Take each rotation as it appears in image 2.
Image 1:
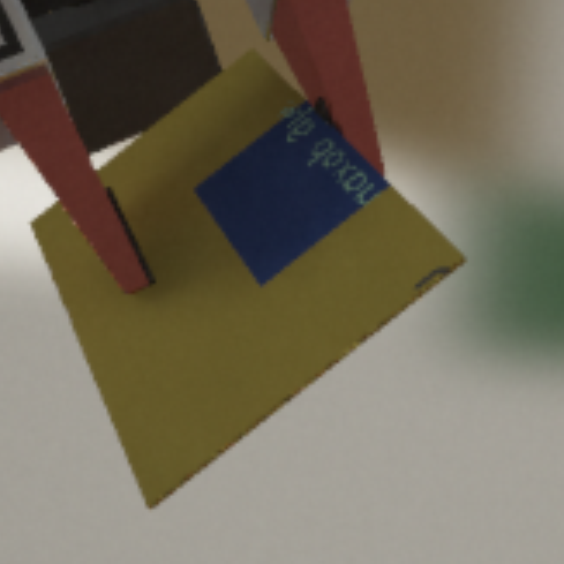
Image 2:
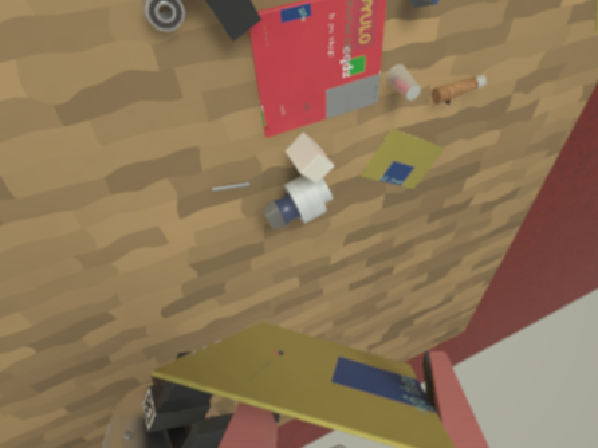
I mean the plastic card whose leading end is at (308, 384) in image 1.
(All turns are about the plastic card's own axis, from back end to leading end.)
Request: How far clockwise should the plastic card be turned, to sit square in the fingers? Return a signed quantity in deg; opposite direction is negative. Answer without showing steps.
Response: -16
